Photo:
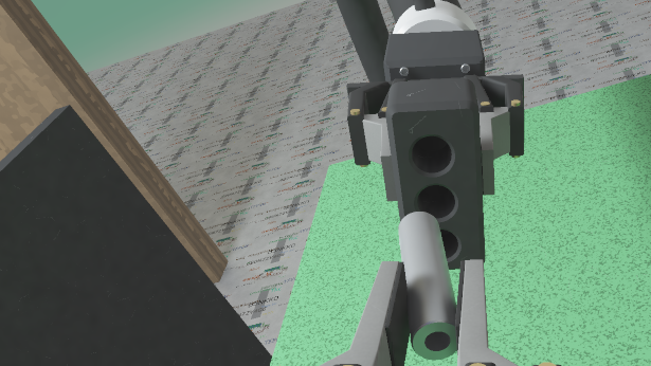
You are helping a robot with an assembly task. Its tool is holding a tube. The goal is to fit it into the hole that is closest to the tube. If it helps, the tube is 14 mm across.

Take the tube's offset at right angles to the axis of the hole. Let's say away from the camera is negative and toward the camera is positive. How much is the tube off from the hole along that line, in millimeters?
-4.3 mm
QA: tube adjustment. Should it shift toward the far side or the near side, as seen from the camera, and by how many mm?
Near side, 4.3 mm
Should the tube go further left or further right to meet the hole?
right
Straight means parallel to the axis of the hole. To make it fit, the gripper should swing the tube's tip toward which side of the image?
Right
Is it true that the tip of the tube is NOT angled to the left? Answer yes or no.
no
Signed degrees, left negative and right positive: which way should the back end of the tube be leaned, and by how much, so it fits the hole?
-6°
